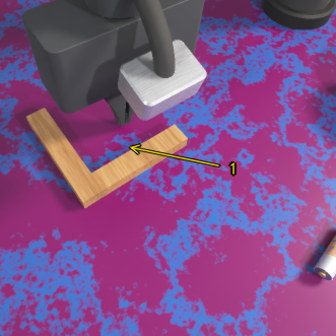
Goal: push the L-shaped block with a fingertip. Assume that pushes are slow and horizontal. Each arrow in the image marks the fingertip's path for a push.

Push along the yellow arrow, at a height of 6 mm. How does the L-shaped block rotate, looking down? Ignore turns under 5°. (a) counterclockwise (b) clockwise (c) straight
a
